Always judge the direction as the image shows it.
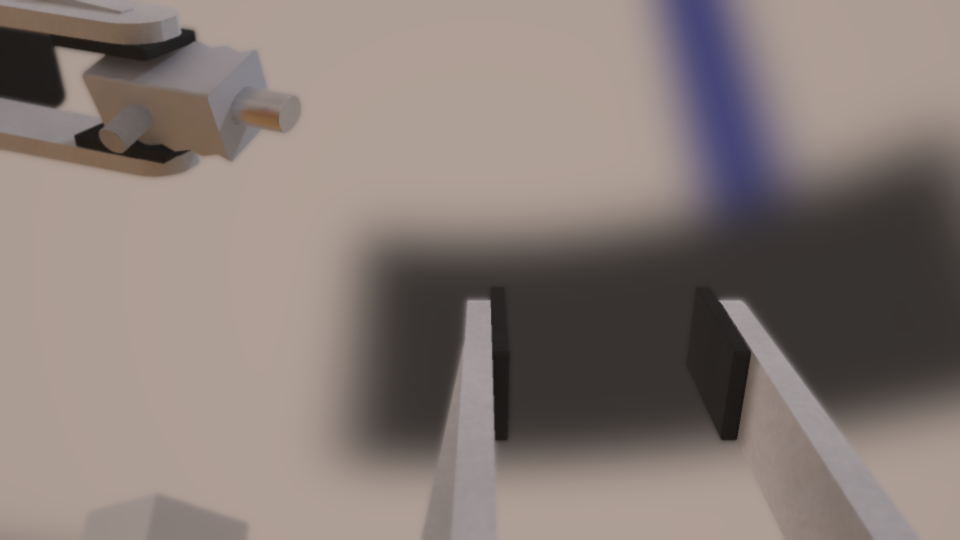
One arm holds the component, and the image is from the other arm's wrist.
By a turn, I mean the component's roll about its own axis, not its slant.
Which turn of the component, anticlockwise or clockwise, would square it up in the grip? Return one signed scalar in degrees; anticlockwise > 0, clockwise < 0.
-16
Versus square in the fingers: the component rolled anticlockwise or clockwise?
Anticlockwise
